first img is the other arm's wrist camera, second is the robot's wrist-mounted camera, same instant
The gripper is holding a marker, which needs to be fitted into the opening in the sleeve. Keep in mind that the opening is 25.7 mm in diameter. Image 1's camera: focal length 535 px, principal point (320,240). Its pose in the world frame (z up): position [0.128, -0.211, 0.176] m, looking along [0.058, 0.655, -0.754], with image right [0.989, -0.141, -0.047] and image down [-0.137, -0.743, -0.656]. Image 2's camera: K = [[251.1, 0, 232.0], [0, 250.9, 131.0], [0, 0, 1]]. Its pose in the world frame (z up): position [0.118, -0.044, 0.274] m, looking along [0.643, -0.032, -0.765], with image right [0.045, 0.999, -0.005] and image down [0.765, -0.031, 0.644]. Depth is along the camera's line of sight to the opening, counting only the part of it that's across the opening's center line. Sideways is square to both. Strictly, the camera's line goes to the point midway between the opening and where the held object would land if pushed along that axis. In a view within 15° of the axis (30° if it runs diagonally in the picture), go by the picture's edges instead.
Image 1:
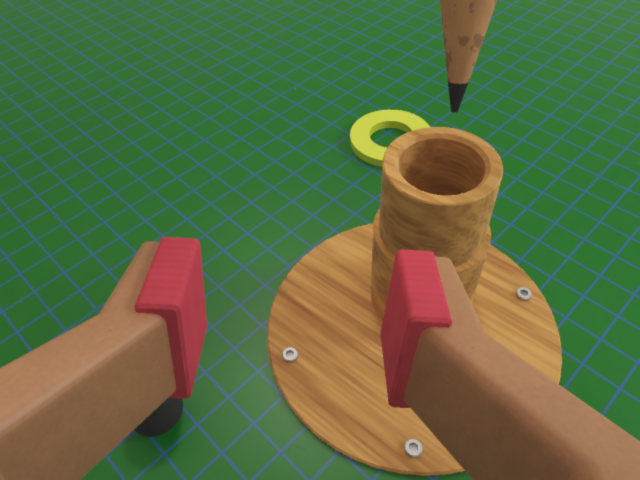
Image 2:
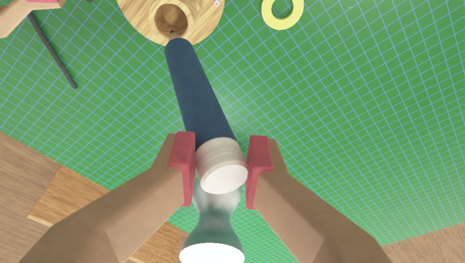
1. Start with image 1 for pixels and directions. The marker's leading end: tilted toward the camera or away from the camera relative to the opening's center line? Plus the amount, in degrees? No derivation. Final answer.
Toward, 19°
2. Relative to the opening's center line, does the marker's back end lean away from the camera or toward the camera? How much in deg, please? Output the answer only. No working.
Away, 19°
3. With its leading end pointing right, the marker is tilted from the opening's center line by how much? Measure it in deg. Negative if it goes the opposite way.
+3
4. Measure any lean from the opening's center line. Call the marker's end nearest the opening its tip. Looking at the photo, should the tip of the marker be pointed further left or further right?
It should be pointed further left.
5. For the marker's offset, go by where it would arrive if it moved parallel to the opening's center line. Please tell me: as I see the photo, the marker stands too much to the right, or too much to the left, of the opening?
Too much to the right
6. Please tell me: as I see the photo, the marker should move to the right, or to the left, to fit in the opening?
To the left
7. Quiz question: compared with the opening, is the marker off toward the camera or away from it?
Away from it
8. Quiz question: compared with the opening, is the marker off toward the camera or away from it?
Away from it
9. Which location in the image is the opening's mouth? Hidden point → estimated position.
(442,162)
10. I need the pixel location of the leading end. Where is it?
(454,111)
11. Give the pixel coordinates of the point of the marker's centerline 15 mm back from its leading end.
(461,56)
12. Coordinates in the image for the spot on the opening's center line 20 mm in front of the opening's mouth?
(451,105)
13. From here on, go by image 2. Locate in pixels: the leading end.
(171,31)
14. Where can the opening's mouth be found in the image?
(170,21)
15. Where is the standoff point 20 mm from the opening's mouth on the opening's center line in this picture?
(165,30)
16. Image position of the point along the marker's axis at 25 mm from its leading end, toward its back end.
(177,46)
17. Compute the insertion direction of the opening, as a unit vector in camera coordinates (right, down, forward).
[0.00, -0.64, 0.77]
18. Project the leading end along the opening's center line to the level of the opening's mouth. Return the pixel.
(175,24)
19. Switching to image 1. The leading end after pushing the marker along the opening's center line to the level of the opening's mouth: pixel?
(447,154)
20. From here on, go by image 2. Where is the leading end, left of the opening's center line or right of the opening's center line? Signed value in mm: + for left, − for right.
-4.1
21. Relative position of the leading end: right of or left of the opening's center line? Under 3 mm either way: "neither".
Right
